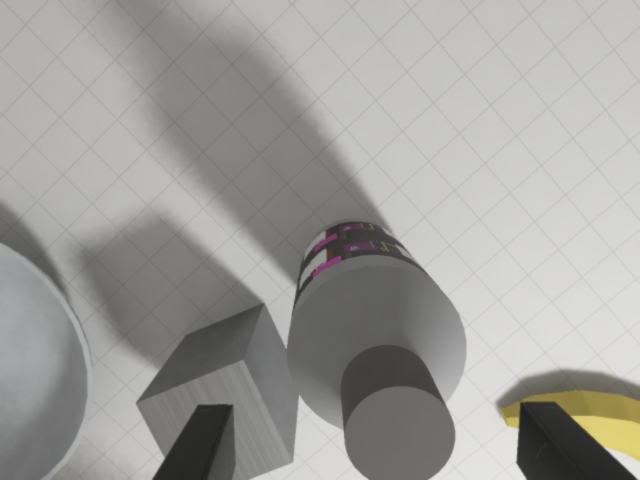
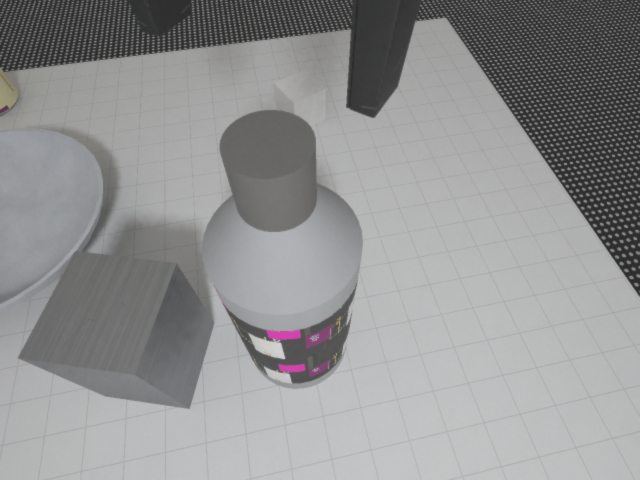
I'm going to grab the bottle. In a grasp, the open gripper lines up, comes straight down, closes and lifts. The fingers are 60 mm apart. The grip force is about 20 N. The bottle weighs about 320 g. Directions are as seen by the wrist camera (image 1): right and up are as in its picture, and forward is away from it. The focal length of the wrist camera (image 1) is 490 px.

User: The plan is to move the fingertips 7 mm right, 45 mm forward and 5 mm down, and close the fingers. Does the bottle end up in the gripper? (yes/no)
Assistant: yes

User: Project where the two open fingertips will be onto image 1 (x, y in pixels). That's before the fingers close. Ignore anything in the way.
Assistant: [282, 391] and [480, 390]

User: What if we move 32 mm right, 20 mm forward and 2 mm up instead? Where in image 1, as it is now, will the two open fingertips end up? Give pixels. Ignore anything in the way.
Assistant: [375, 395] and [612, 393]

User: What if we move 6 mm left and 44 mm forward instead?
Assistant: [240, 377] and [439, 375]
